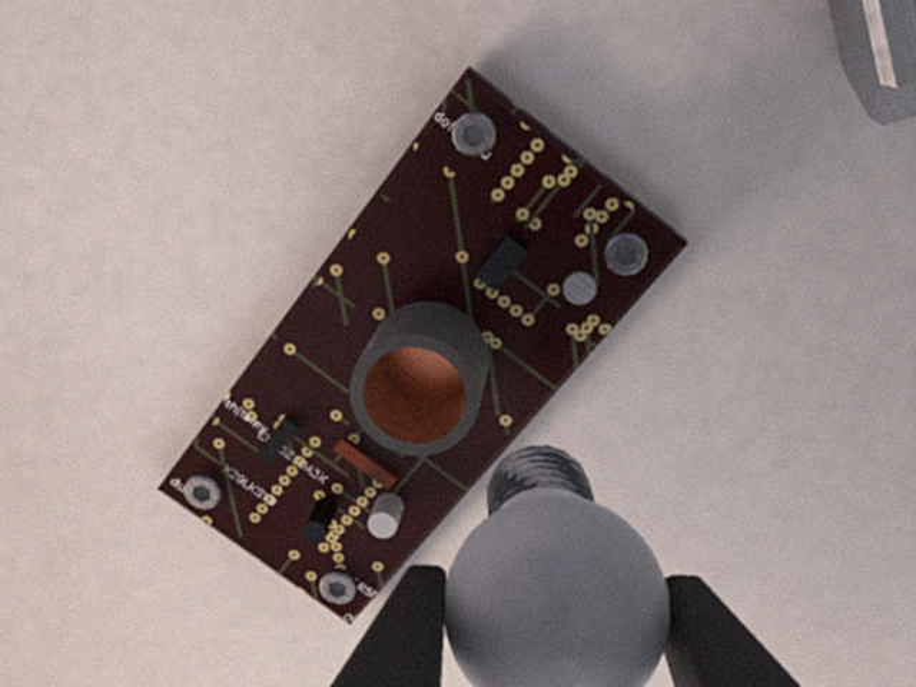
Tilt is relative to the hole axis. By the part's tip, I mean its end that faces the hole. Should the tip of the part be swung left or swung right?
It should be swung right.
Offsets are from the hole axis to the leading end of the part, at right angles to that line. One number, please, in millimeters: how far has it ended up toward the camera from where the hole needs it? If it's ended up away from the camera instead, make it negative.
-3.9 mm
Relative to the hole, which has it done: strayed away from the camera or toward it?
away
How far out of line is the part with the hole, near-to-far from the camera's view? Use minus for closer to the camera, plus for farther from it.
+3.9 mm
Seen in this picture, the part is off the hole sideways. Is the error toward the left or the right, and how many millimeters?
Toward the right, 16.7 mm
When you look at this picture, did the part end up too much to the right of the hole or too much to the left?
right
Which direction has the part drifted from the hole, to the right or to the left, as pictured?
It has drifted to the right.
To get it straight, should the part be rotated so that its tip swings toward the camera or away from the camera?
Toward the camera
